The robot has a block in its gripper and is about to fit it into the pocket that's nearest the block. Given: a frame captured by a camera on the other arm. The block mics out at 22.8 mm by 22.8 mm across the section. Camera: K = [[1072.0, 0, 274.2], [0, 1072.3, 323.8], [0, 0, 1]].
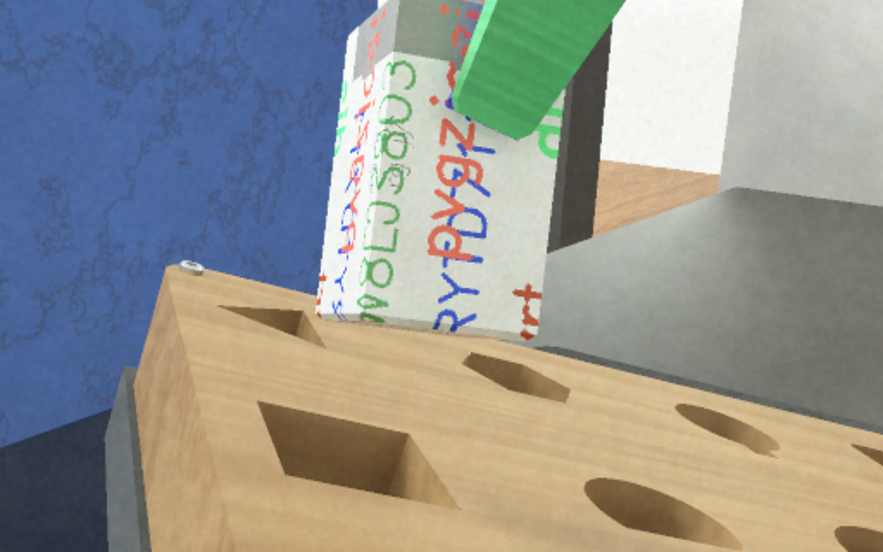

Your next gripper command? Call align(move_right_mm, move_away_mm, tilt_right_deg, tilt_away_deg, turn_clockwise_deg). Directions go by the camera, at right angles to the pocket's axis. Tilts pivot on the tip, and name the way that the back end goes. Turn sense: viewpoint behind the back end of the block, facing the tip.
align(-3.0, -0.7, 12, -15, -1)

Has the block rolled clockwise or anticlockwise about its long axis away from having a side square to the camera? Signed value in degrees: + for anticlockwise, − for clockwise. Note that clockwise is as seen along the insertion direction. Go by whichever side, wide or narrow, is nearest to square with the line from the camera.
20

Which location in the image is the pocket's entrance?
(353, 452)

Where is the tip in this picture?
(418, 330)

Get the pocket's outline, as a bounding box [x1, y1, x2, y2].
[256, 400, 461, 510]

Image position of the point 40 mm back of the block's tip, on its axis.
(453, 32)

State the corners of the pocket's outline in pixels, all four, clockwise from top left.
(256, 400), (409, 433), (461, 510), (285, 474)

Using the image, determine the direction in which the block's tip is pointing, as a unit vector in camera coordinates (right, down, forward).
[-0.12, 0.99, -0.02]

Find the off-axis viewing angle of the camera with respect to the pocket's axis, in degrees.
70°

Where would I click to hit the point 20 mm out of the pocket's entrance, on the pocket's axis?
(398, 317)

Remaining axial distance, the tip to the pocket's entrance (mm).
19.1 mm

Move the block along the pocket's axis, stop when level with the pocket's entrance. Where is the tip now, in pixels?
(374, 458)
